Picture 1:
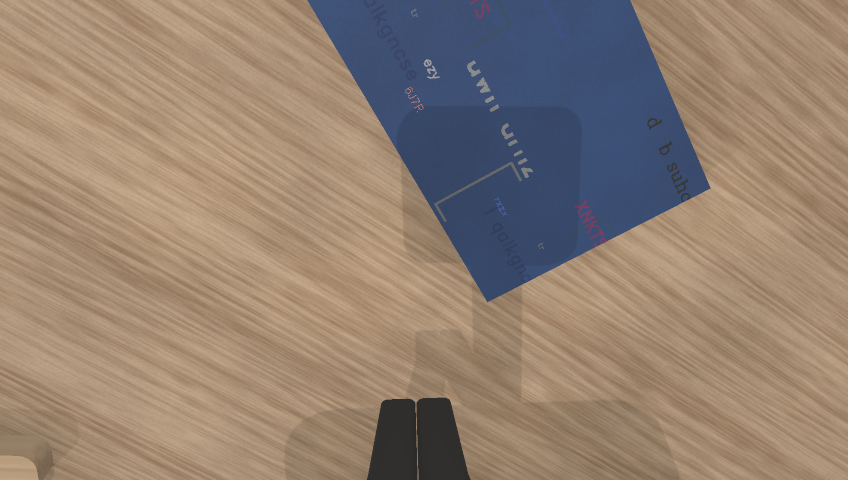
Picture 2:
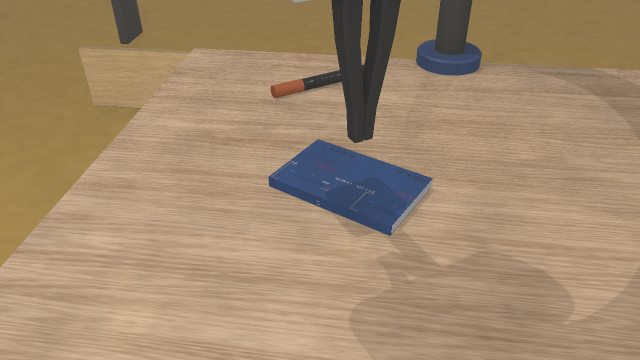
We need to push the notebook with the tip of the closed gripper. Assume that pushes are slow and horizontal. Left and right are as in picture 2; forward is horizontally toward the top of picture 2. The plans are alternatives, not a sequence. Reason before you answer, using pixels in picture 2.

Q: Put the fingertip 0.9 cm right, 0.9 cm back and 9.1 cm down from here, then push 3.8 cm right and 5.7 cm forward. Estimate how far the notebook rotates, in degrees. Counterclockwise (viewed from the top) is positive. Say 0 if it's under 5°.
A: Center of mass: (350, 182)
Path: (367, 237) to (404, 196)
Looking along the push, its line passes 5.4 cm right of the center of mass.
Pushing on the right turns it counterclockwise.
Answer: 32

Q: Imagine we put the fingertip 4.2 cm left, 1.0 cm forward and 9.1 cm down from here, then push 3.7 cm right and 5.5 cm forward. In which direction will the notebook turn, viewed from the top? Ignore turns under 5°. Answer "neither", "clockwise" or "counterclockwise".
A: Center of mass: (350, 182)
Path: (305, 222) to (346, 185)
The line of the push goes through the center of mass.
That leaves almost no lever to turn it.
Answer: neither

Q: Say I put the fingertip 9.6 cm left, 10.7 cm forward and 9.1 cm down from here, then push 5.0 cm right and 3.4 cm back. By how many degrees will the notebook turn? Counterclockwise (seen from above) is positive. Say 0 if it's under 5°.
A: Center of mass: (350, 182)
Path: (254, 161) to (303, 180)
Looking along the push, its line passes 2.4 cm right of the center of mass.
Pushing on the right turns it counterclockwise.
Answer: 8

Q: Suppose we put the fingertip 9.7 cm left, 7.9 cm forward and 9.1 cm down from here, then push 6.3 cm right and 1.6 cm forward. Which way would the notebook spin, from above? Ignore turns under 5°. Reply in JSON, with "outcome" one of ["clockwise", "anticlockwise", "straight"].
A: Center of mass: (350, 182)
Path: (250, 177) to (316, 168)
Looking along the push, its line passes 3.1 cm left of the center of mass.
Pushing on the left turns it clockwise.
Answer: {"outcome": "clockwise"}

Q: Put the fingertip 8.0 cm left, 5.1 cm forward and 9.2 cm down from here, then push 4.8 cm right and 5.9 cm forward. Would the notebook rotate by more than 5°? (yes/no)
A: Center of mass: (350, 182)
Path: (266, 195) to (318, 160)
Looking along the push, its line passes 4.8 cm left of the center of mass.
Pushing on the left turns it clockwise.
Answer: yes

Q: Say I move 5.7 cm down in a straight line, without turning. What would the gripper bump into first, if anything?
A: Path of the gripper's tip: (360, 137) to (357, 198)
Height above the table: 9.7 cm to 4.1 cm
Nothing is in the way.
Answer: Nothing
